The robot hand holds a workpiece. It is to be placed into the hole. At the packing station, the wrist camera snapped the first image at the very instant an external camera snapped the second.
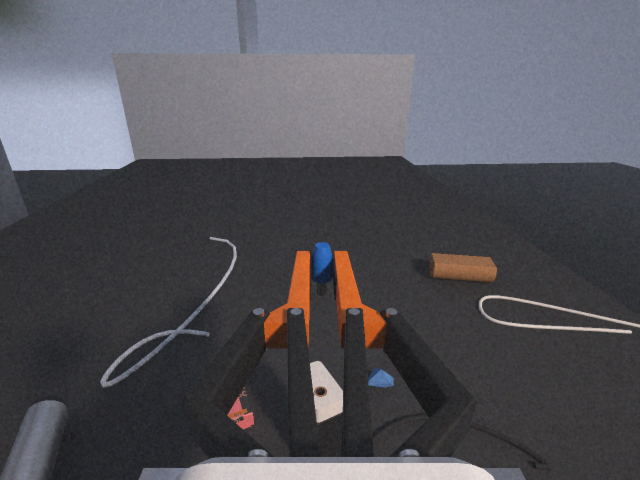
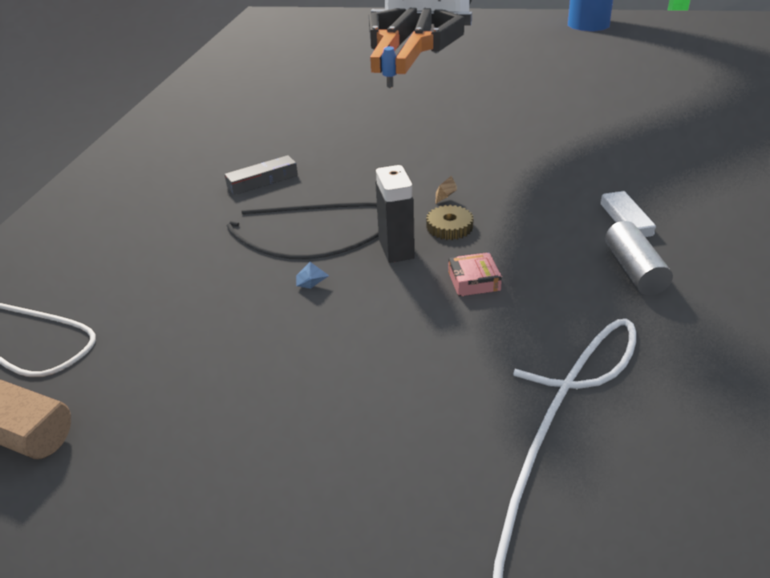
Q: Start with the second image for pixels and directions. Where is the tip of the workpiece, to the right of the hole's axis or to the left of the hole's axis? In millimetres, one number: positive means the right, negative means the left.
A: 0
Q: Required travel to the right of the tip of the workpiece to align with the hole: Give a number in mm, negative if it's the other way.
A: 0
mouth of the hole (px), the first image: (320,391)
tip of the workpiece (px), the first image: (321,294)
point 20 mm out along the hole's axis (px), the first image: (320,369)
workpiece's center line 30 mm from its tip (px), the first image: (322,247)
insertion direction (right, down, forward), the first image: [0.00, 0.90, 0.43]
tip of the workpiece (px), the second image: (390,87)
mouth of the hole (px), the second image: (393,172)
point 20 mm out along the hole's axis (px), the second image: (392,152)
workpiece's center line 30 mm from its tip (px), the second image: (388,50)
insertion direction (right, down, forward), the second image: [0.05, 0.79, 0.61]
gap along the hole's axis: 78 mm
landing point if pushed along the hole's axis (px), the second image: (393,173)
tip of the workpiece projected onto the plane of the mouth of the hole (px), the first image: (320,391)
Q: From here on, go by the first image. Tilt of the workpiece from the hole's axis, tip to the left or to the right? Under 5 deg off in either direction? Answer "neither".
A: neither
